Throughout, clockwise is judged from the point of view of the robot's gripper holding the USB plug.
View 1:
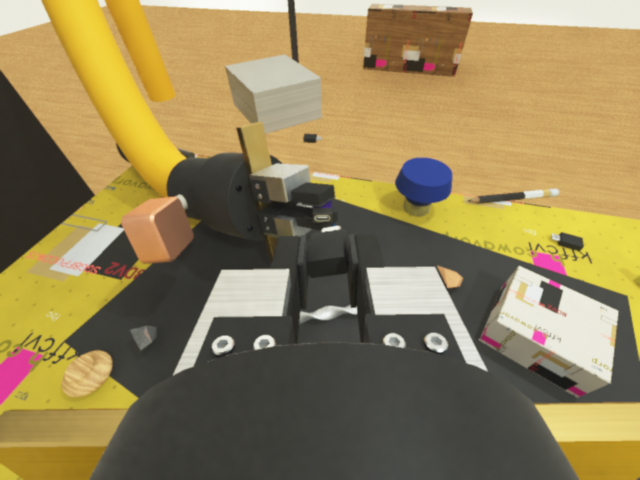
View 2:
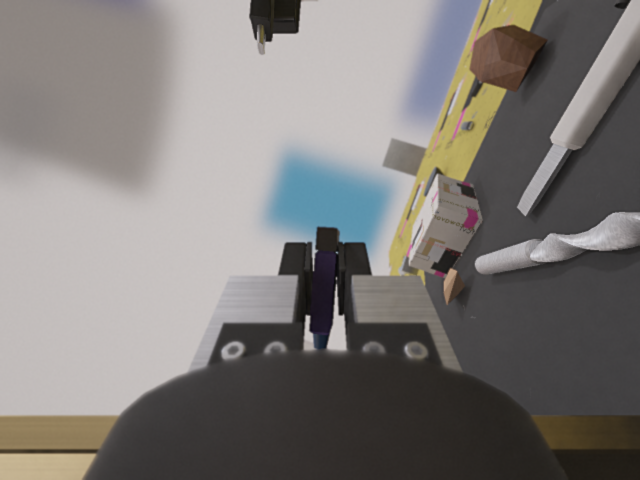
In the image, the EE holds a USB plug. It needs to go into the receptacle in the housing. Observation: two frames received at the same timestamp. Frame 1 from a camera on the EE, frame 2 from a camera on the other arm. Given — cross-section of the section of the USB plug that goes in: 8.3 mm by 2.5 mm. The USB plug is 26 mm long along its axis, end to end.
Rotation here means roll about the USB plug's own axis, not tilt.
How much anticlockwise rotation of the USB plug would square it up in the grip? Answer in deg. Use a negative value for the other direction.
-12

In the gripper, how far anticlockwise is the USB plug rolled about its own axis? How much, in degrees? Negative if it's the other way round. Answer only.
+12
